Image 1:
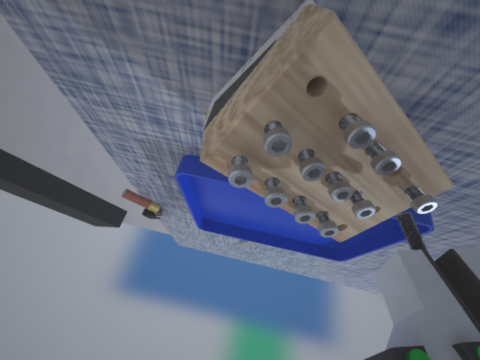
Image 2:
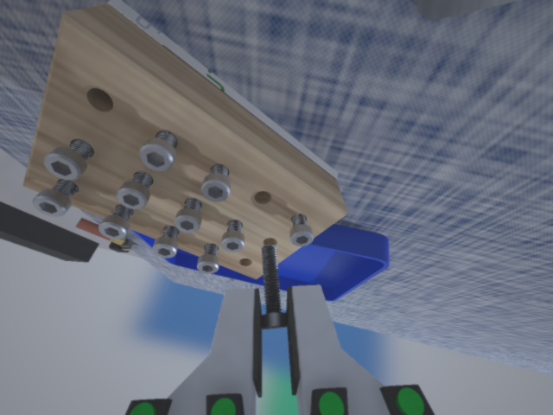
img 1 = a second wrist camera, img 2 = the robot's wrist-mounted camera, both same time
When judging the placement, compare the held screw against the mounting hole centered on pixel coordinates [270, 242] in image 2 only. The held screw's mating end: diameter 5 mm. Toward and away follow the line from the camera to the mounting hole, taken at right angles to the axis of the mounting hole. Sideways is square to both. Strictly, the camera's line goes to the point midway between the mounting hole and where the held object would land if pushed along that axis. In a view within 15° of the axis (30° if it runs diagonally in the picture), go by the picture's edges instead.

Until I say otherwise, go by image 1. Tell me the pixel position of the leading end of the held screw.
(403,214)
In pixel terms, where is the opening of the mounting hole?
(373,210)
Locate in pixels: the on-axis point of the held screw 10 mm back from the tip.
(415,241)
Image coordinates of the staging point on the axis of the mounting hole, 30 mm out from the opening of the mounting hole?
(416,277)
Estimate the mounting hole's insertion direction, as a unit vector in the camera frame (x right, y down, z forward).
[-0.04, -0.68, 0.73]
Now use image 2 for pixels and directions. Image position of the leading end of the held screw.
(268,246)
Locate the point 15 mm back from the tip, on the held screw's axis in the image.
(272,295)
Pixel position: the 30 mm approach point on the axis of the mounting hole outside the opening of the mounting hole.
(272,319)
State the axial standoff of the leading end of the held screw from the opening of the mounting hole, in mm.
12.2
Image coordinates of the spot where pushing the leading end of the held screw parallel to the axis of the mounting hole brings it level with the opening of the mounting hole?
(267,219)
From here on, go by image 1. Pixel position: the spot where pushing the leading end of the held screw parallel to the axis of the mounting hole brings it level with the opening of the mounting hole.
(385,190)
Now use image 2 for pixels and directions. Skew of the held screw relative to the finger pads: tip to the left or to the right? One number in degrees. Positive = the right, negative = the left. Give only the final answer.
-3
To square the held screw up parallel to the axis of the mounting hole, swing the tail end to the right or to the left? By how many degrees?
3° left
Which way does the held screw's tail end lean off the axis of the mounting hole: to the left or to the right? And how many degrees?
3° right
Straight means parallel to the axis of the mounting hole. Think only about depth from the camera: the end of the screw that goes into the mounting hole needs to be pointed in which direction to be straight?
Away from the camera
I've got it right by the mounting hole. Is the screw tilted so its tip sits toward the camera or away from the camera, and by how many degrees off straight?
Tip toward the camera, 20°
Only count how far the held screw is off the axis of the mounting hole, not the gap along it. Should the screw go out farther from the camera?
Yes
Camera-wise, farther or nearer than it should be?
Nearer
